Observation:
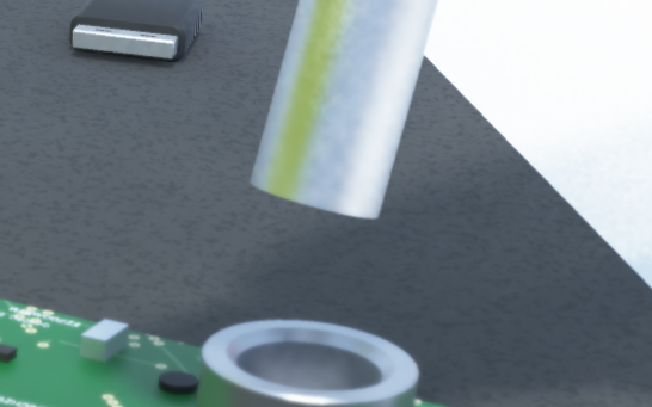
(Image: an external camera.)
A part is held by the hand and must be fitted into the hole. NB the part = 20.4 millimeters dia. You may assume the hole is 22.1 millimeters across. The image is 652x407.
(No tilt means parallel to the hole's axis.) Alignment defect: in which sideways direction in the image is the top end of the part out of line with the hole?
Right

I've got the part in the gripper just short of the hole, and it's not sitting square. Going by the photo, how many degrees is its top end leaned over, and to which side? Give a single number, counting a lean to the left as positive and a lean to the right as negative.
-9°

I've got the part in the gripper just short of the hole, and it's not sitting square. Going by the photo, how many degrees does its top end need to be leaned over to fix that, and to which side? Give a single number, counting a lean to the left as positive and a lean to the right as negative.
9°

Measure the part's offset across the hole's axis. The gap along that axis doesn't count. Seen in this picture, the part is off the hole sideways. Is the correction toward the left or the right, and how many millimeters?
Toward the right, 2.2 mm

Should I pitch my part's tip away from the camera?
Yes.

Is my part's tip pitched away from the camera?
No.

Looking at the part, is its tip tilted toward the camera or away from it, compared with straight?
toward

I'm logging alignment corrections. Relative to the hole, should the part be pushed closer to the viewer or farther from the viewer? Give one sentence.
It should be pushed closer to the viewer.

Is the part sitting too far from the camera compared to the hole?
Yes

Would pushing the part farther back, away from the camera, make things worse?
Yes
